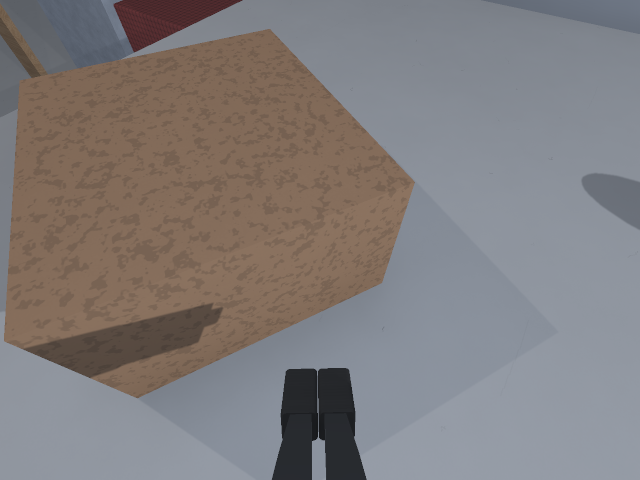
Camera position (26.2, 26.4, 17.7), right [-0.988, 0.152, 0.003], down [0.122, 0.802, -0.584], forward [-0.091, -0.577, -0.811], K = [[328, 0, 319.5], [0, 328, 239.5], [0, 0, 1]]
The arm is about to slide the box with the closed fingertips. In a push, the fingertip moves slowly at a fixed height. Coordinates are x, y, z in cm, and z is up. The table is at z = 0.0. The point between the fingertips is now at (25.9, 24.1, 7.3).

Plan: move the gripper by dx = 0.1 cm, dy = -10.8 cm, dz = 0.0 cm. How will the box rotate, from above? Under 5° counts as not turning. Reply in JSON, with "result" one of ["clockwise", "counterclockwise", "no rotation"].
{"result": "counterclockwise"}

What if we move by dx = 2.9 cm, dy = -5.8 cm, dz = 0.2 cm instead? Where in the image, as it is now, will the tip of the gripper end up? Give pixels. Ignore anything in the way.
(220, 234)

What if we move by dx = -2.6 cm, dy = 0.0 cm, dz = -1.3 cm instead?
(392, 378)
